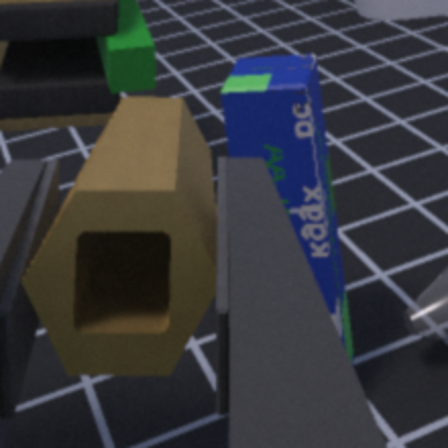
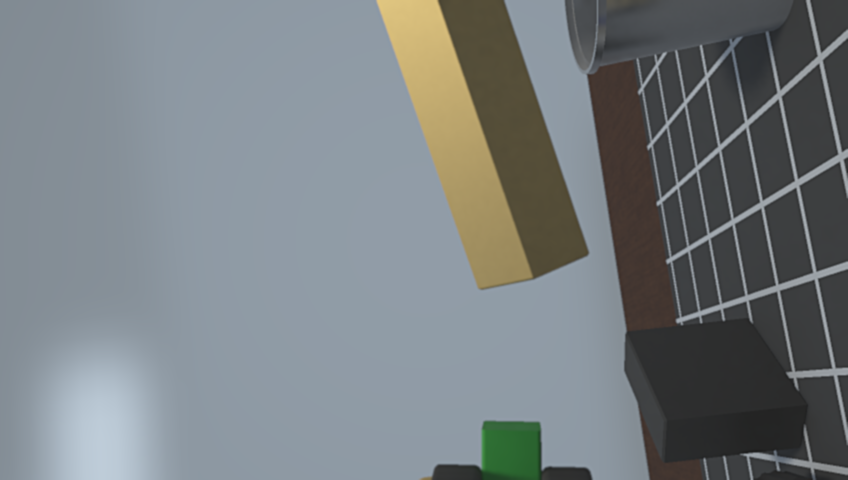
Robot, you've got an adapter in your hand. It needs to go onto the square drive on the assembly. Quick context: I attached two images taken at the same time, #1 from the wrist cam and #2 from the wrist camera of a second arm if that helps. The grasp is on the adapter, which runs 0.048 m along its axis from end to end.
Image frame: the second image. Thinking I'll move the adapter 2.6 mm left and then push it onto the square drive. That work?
Not yet. Swing the adapter's rear end 18 degrees right and 12 degrees to the far side, pivoting on its leading end. Roll it 4 degrees counterclockwise, as seen from its rear end. Then make that move, and push it straight on.
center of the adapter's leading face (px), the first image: (151, 149)
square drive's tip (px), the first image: (133, 69)
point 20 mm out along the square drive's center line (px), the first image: (157, 141)
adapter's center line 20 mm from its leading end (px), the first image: (142, 188)
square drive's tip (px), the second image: (511, 425)
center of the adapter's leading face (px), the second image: (534, 267)
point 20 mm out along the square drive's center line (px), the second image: (510, 242)
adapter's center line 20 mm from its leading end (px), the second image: (474, 93)
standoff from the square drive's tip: 17.2 mm
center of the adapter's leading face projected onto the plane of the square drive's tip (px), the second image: (535, 426)
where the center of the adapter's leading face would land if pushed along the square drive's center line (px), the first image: (131, 87)
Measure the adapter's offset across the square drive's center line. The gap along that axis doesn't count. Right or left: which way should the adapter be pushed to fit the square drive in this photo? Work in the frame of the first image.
It should be pushed to the right.
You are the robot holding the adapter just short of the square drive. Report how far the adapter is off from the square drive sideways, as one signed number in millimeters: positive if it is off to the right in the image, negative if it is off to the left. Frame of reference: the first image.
-1.0 mm
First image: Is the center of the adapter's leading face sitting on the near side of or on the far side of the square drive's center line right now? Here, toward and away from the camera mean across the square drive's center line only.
far side
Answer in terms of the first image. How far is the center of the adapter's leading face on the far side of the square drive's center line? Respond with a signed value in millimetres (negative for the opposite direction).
2.4
